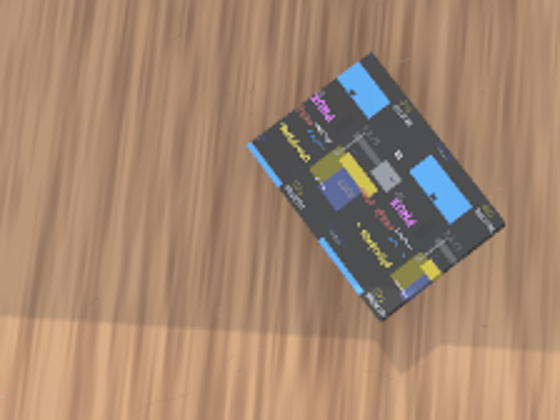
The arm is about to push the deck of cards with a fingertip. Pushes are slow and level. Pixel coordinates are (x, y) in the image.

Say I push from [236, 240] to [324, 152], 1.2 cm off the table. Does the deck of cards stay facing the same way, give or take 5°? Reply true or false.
false
